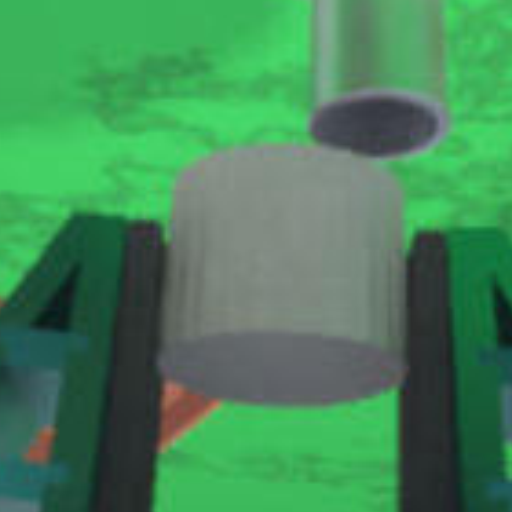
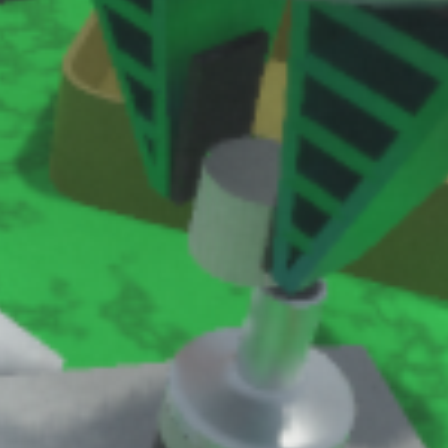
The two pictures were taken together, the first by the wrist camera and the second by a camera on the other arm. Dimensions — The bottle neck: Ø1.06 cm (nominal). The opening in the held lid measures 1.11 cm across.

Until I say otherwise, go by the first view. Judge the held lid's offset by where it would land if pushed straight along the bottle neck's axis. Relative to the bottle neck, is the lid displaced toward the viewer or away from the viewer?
Away from the viewer

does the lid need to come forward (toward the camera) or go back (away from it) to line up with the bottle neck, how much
forward, 4.4 mm

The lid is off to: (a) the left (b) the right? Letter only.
a

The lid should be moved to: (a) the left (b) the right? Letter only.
b

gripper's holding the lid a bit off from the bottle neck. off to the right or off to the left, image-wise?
to the left
